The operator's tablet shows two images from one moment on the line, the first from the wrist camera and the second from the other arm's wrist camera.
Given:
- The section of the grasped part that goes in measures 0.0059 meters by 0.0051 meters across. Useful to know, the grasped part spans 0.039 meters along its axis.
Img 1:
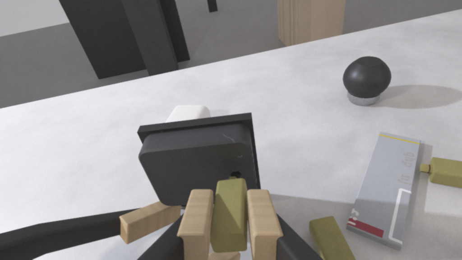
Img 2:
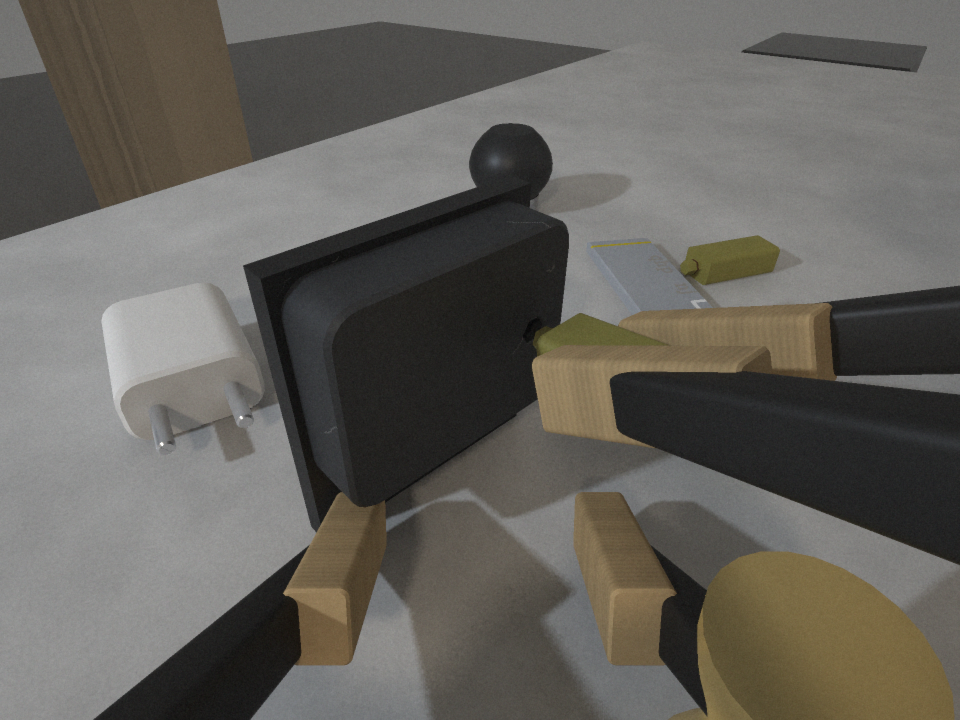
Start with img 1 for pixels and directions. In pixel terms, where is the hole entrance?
(236, 175)

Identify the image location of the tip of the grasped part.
(233, 180)

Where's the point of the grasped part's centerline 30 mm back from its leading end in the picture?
(229, 225)

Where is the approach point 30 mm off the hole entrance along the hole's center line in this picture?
(236, 224)

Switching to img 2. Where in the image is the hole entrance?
(533, 330)

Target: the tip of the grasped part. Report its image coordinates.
(541, 338)

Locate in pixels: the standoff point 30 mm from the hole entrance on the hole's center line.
(648, 394)

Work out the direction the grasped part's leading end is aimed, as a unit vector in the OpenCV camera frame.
[-0.66, -0.34, 0.68]

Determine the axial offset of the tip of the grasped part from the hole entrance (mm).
3.5 mm

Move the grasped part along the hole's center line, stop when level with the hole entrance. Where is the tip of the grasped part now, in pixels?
(529, 331)

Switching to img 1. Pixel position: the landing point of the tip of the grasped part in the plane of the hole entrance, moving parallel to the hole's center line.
(233, 175)

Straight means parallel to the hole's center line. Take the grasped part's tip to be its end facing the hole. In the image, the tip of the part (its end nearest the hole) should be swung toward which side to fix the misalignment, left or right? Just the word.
left

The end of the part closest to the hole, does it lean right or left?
It leans right.

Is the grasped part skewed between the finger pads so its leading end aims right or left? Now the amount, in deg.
Right, 4 degrees

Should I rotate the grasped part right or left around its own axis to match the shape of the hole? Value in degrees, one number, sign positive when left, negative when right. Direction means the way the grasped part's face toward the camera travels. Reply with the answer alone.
-3

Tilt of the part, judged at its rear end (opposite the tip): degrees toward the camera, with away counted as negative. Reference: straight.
8°
